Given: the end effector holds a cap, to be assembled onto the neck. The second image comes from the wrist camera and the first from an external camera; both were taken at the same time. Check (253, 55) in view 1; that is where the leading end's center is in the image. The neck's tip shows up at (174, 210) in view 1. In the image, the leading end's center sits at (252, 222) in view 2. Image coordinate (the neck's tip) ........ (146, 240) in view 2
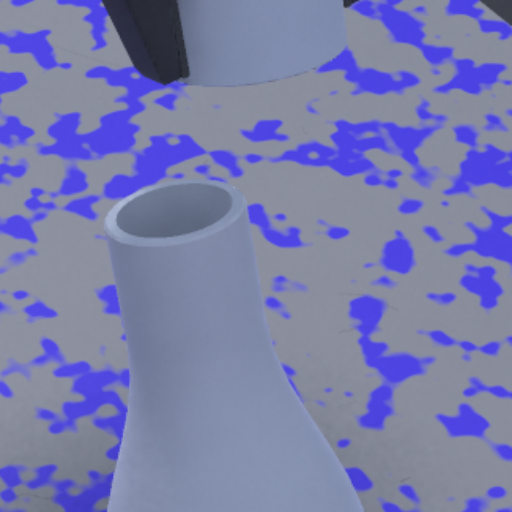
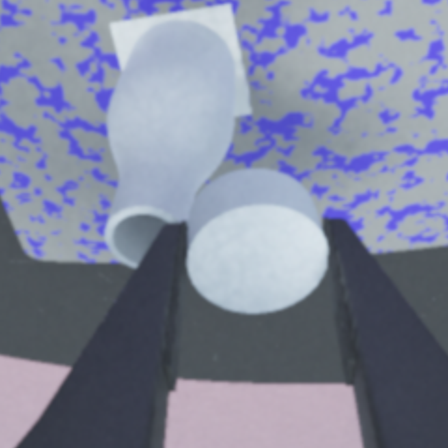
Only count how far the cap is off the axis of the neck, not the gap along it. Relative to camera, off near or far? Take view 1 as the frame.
Far
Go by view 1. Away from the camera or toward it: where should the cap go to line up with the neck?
Toward it
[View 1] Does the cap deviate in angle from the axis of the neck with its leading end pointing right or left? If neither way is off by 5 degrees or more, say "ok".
ok
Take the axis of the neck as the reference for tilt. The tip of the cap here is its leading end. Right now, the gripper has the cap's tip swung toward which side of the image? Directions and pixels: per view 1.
Left
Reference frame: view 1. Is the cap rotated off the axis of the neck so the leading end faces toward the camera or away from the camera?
toward
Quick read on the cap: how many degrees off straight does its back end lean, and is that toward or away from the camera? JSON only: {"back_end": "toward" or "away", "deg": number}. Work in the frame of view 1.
{"back_end": "away", "deg": 4}
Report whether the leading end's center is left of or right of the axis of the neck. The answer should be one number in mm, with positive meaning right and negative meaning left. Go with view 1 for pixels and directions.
12.8
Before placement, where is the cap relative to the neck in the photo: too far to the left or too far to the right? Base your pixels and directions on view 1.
It's too far to the right.
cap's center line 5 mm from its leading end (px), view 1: (249, 17)
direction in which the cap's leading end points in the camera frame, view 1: [0.20, 0.89, 0.41]
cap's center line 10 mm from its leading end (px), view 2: (257, 256)
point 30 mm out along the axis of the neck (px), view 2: (126, 351)
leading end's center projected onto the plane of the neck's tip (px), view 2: (251, 193)
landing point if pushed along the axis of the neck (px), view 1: (264, 120)
